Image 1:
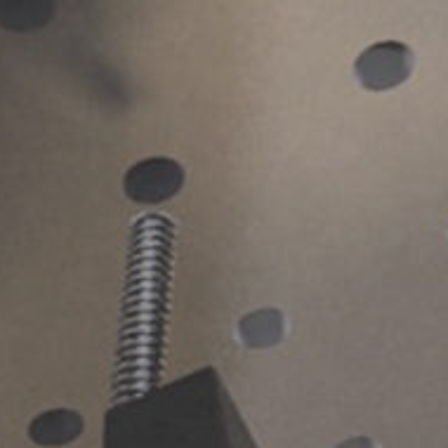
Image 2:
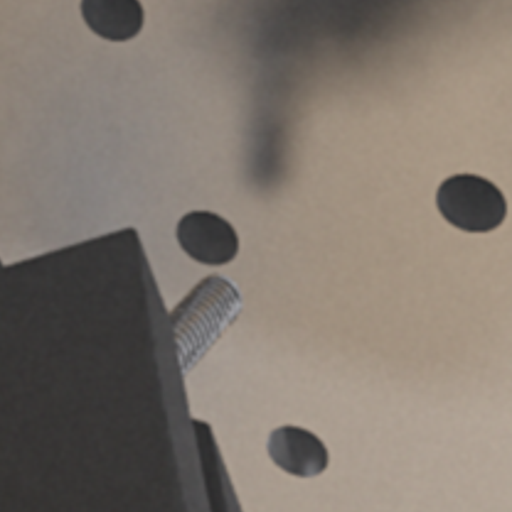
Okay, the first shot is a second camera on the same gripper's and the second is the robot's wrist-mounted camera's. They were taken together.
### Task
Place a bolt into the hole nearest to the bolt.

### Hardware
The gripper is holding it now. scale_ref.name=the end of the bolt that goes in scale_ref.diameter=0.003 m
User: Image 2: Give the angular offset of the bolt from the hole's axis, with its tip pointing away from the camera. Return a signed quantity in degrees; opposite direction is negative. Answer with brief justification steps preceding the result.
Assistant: Tip at [220, 296]
10 mm back along its center line: [155, 365]
If it were straight, that would be at [174, 417]
The difference has a component of 31.8 px nearer to the camera
At about 13.82 px/mm, that's 31.8 / 13.82 = 2.3 mm
Its back end leans asin(2.3 / 10) = 13° that way, so its tip points further from the camera
=> 13

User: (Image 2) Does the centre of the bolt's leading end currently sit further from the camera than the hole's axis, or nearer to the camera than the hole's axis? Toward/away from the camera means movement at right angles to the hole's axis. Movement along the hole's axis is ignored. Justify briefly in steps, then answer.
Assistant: Image 2: tip at [220, 296], hole at [207, 238]
Image 1: tip at [154, 224], hole at [153, 180]
Let g be the gap along the axis, d the offset away from image 2's camera, and s the offset to the right in image 2
s ≈ 2.1 mm
In image 2 it looks 2.7 mm out along the axis: 0.65 g + 0.76 d - 0.01 s = 2.7
In image 1 it looks -0.6 mm across the axis (right is positive): 0.92 d + 0.38 s = -0.6
Solving: g = 6.0 mm, d = -1.5 mm
=> Nearer

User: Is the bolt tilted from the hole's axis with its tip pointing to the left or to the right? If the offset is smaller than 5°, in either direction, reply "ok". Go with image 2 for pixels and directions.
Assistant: Right
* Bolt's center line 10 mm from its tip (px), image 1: [138, 373]
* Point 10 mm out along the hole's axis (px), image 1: [184, 301]
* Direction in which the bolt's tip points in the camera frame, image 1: [0.11, -0.63, 0.77]
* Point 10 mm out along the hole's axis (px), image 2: [162, 345]
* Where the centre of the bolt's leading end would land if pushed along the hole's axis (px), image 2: [244, 235]
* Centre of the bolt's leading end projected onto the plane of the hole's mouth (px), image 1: [138, 155]
